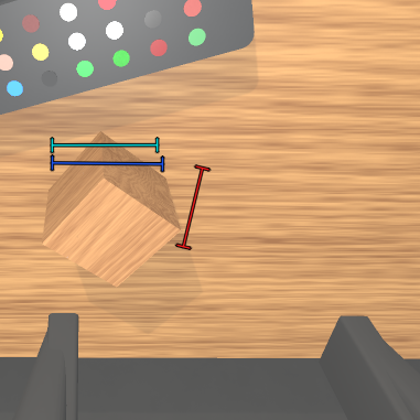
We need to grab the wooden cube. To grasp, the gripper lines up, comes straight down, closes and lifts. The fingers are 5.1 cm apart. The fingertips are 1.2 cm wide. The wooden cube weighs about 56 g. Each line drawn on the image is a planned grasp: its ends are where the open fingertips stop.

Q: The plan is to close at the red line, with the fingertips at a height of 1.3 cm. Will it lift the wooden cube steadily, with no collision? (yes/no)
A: no
